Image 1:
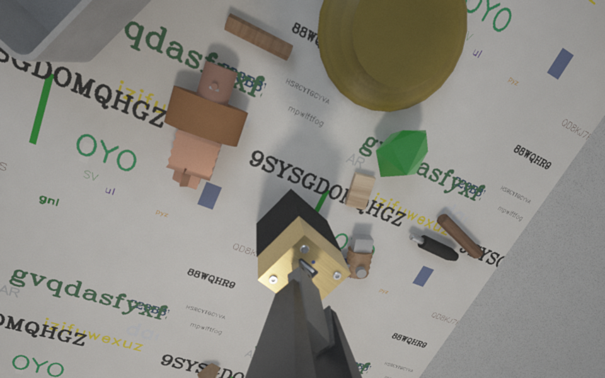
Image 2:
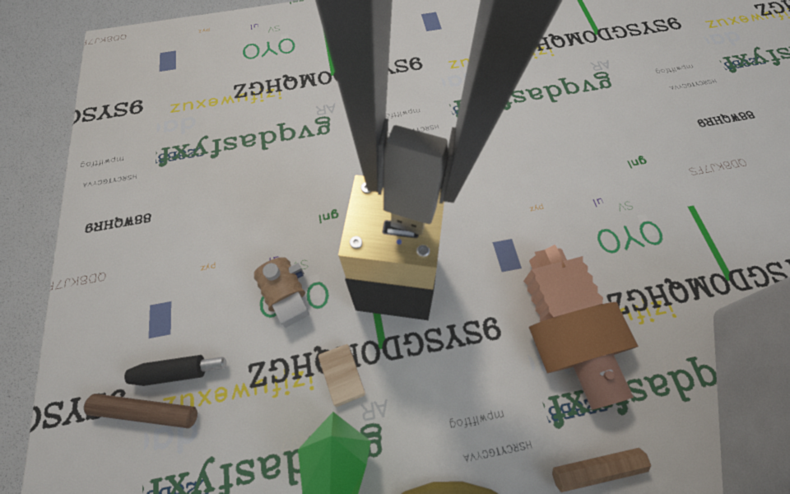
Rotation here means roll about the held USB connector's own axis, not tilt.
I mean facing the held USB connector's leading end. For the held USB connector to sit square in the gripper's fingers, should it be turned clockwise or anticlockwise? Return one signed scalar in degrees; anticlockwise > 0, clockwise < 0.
-10

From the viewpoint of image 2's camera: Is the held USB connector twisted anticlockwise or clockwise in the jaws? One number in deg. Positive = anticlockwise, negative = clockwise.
-10

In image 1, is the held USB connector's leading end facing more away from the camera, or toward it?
away
